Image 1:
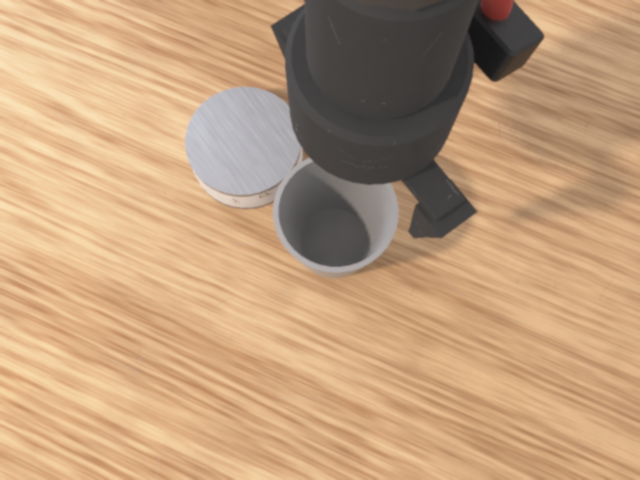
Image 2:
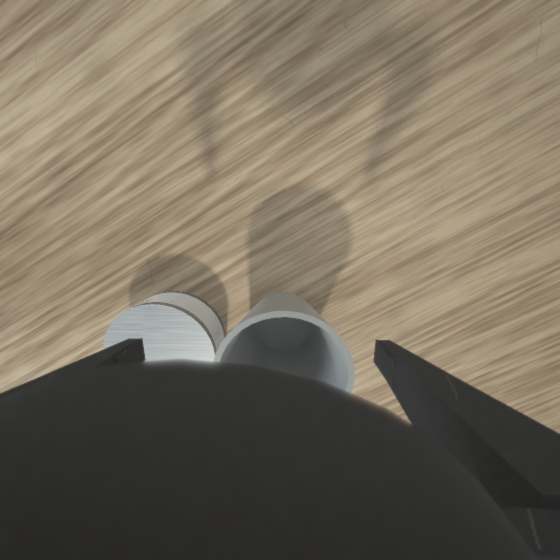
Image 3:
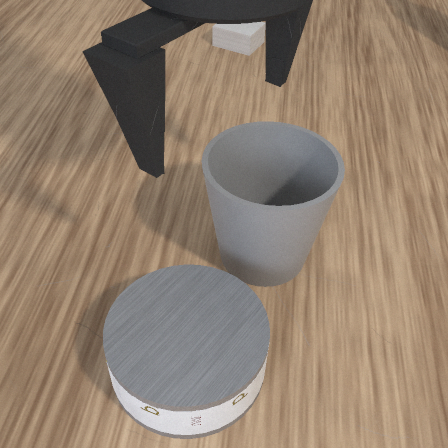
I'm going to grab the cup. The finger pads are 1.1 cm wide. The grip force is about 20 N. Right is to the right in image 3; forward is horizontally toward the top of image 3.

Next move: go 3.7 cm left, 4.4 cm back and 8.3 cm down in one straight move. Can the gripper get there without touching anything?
No.
